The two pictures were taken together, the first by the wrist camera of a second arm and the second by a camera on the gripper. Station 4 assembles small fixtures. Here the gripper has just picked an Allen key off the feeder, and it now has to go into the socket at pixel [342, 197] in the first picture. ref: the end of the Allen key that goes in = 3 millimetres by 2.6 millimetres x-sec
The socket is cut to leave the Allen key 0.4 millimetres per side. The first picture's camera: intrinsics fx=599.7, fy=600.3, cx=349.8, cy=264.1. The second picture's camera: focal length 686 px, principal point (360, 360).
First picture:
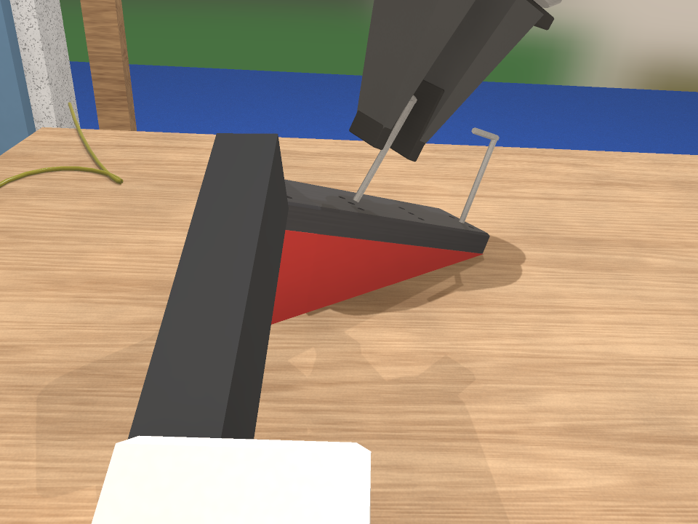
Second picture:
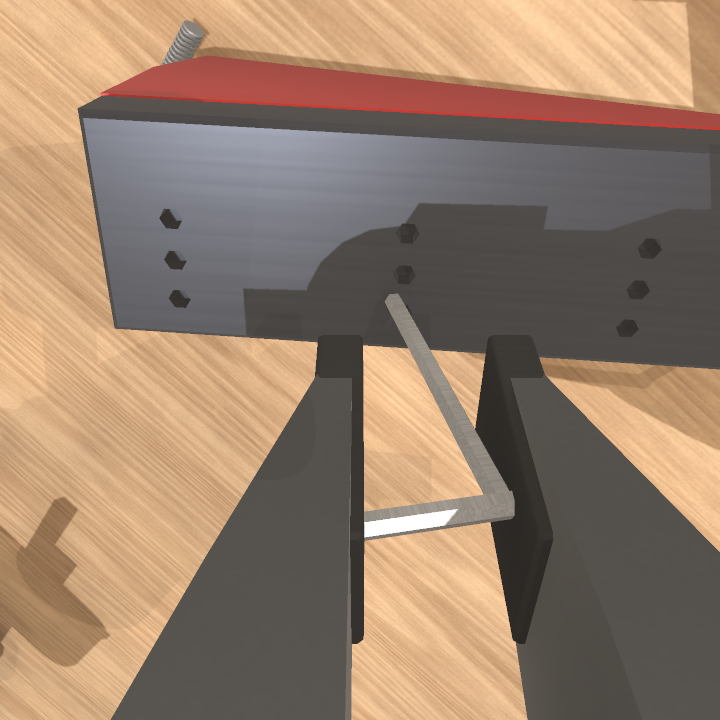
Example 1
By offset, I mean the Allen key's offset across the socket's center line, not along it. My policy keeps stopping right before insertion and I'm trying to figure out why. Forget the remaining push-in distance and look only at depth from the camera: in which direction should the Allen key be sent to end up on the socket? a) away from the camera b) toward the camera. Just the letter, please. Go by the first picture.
a
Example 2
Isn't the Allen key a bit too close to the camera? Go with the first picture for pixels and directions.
Yes
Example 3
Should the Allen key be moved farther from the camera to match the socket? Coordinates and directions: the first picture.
Yes
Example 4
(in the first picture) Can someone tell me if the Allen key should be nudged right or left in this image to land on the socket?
It should be nudged left.
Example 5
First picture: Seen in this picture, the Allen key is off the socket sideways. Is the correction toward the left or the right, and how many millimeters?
Toward the left, 6.1 mm
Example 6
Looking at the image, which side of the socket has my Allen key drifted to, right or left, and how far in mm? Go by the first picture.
Right, 6.1 mm
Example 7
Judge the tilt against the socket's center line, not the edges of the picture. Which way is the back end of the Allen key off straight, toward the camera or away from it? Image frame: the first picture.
Away from the camera, by 10°.
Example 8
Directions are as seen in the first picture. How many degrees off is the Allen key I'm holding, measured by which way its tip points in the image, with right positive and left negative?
-11°
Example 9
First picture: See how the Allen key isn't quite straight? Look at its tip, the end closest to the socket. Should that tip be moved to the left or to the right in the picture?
Right
